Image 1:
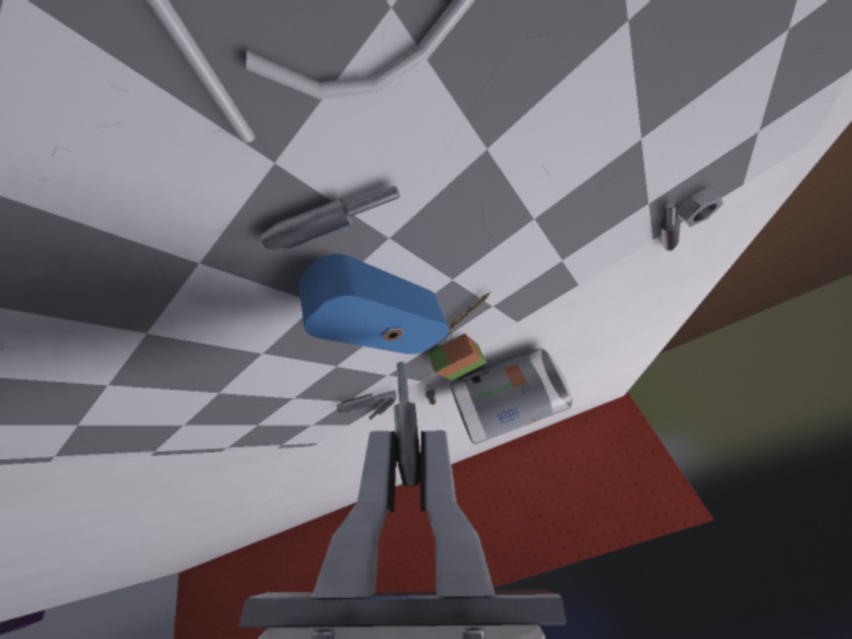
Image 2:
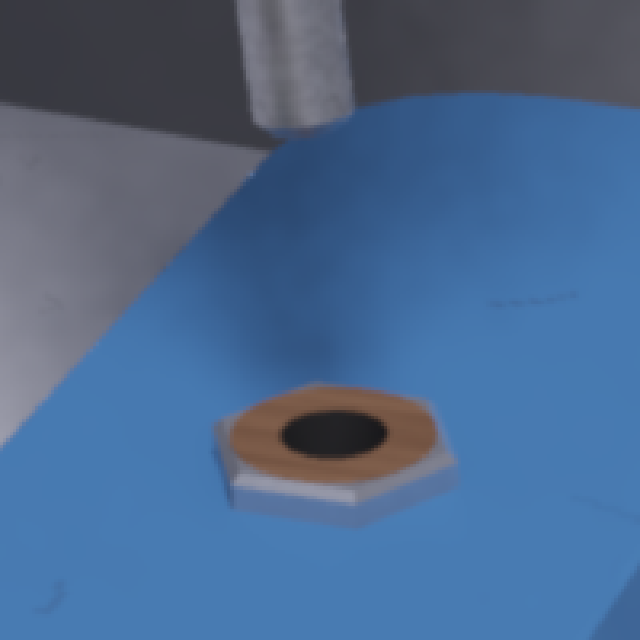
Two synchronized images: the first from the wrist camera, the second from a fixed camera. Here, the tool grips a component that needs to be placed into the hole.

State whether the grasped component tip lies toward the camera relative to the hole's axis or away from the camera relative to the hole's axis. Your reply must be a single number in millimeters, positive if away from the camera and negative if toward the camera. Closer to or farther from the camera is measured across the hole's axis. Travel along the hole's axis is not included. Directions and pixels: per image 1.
0.5
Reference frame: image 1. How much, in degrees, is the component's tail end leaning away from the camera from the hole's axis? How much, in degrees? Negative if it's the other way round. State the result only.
1
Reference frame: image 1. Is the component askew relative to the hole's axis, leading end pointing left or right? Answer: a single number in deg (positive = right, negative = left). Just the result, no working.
11
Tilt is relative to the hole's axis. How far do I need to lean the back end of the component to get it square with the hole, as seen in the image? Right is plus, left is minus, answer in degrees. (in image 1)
11°
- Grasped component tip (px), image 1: (400, 363)
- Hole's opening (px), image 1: (393, 335)
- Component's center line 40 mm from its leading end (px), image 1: (409, 467)
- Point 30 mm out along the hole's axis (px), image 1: (412, 399)
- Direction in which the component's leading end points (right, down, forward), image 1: [-0.12, -0.85, 0.51]
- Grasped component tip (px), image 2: (306, 128)
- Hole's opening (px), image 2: (333, 435)
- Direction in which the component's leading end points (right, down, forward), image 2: [0.10, 0.89, 0.44]
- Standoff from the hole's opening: 13.4 mm
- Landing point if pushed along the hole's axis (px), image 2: (320, 436)
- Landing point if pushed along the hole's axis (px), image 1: (392, 336)
